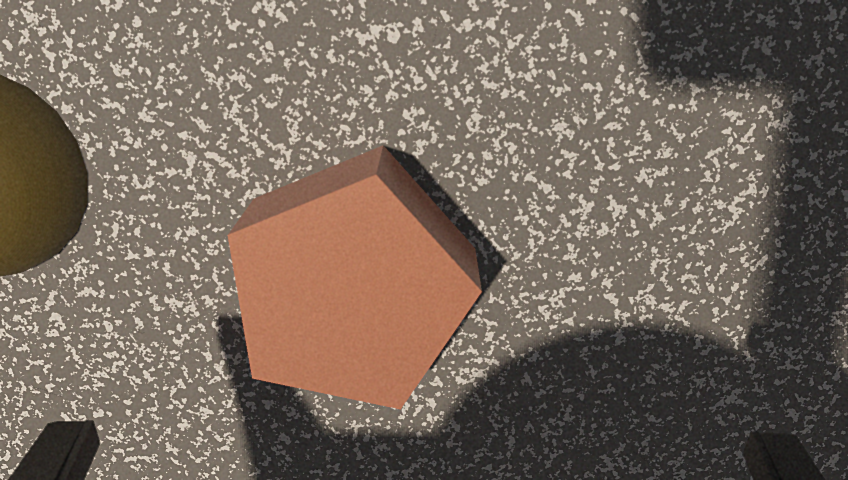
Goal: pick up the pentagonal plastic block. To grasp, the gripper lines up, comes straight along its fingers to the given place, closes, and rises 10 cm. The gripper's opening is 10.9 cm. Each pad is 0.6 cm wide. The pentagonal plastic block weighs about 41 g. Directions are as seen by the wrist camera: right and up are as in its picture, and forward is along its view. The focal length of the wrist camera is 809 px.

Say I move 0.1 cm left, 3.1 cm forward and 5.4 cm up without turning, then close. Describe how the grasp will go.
A finger catches its edge, and pushes it aside.
